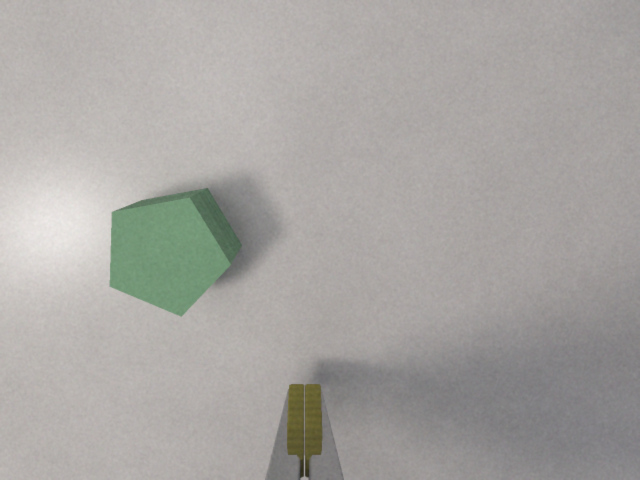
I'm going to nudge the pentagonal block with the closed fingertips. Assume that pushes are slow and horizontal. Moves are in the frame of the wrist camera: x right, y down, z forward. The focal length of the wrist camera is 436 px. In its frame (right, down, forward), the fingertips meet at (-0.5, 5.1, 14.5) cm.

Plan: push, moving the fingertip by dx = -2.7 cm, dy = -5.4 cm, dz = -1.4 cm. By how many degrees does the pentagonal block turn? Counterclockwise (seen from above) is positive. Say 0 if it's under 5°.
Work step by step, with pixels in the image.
The push goes from (304, 392) to (214, 228).
In the image, it goes mostly up.
The center of mass is at (176, 246).
The push's line passes right of the center of mass.
Pushing up, right of the center of mass, turns it counterclockwise.
Answer: 37
